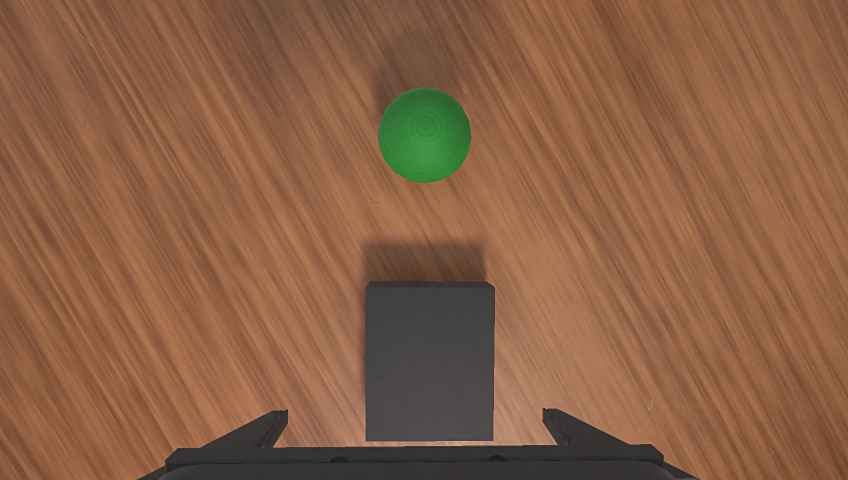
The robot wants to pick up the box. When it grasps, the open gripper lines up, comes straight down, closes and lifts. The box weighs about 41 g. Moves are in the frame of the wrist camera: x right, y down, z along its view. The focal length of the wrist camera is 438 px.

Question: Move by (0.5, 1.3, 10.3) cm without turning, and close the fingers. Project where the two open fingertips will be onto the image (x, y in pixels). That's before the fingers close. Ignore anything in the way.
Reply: (353, 365) and (501, 364)

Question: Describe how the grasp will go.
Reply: It's held firmly, and lifts cleanly.

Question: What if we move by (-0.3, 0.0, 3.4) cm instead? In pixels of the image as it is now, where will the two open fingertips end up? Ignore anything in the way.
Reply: (306, 382) and (512, 381)

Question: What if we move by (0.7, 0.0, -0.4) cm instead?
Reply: (307, 421) and (568, 419)

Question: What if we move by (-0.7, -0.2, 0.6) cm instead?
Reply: (273, 404) and (517, 403)

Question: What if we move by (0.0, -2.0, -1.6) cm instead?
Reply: (271, 369) and (556, 368)

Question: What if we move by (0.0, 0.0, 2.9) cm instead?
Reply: (311, 386) and (522, 385)

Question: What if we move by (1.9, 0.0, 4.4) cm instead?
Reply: (366, 374) and (559, 373)

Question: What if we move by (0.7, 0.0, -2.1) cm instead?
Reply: (290, 446) and (587, 444)
